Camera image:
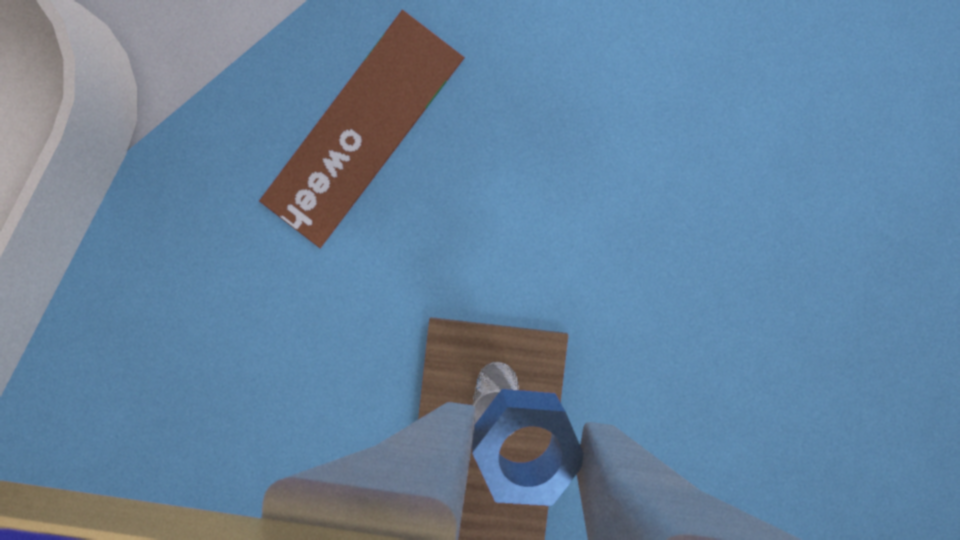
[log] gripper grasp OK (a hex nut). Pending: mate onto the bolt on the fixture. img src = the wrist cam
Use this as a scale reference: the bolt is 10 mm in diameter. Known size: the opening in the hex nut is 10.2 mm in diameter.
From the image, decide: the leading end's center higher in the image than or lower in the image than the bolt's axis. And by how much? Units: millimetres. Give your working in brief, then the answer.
Leading end at (522, 434), bolt at (496, 415)
Gap along the axis ≈ 13.5 mm
Pushed straight on, it lands at (519, 415)
Its miss has a component of 0.5 px up in the image
Scale that way ≈ 5.13 px/mm
Offset = 0.5 / 5.13 = 0.1 mm
=> higher, 0.1 mm

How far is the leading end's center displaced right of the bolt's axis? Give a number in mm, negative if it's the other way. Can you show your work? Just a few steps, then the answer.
Leading end at (522, 434), bolt at (496, 415)
Gap along the axis ≈ 13.5 mm
Pushed straight on, it lands at (519, 415)
Its miss has a component of 23.8 px right
Scale that way ≈ 5.17 px/mm
Offset = 23.8 / 5.17 = 4.6 mm
=> 4.6

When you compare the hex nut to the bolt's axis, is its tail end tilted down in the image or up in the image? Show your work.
Leading end at (522, 434)
10 mm back along its center line: (531, 461)
If it were straight, that would be at (524, 453)
The difference has a component of 8.7 px down in the image
At about 6.36 px/mm, that's 8.7 / 6.36 = 1.4 mm
Its tail end leans asin(1.4 / 10) = 8° that way, so its leading end points up in the image
=> down

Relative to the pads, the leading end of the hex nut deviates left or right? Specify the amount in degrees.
left, 8°
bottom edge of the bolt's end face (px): (496, 439)
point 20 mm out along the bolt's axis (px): (495, 446)
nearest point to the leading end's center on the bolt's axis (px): (495, 435)
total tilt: 10°
